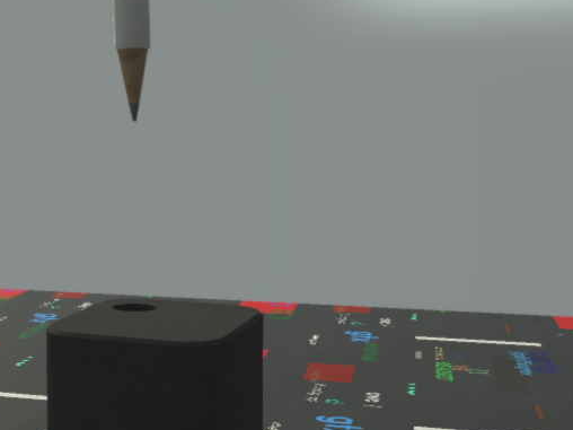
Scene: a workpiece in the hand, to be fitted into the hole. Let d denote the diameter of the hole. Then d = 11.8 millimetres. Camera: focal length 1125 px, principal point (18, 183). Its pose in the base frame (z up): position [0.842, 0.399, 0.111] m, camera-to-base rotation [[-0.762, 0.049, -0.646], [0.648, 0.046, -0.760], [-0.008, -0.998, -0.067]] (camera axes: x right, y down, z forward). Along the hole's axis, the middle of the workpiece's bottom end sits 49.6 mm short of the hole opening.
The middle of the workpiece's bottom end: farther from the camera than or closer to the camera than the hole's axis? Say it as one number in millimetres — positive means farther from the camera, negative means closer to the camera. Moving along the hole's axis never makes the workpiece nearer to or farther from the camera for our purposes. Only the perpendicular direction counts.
-1.6
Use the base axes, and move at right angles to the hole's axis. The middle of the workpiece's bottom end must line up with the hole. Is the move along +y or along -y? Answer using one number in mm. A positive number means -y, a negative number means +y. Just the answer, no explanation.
1.2
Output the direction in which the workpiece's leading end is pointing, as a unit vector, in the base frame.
[-0.01, 0.03, -1.00]
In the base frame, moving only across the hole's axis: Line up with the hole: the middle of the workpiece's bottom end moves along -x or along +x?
-x
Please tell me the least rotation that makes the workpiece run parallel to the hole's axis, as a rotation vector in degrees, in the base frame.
[-2, -1, 0]
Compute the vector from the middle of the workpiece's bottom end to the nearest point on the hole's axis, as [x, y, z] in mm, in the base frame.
[-1.1, -1.2, 0.0]
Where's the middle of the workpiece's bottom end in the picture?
(134, 121)
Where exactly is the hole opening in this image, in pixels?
(134, 307)
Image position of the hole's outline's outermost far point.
(134, 303)
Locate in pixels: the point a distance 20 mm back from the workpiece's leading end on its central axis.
(132, 44)
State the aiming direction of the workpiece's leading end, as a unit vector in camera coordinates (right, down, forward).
[0.03, 1.00, 0.05]
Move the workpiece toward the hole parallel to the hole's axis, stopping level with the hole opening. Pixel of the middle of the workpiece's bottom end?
(134, 308)
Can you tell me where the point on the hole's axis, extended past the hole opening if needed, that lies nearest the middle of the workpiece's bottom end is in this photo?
(133, 121)
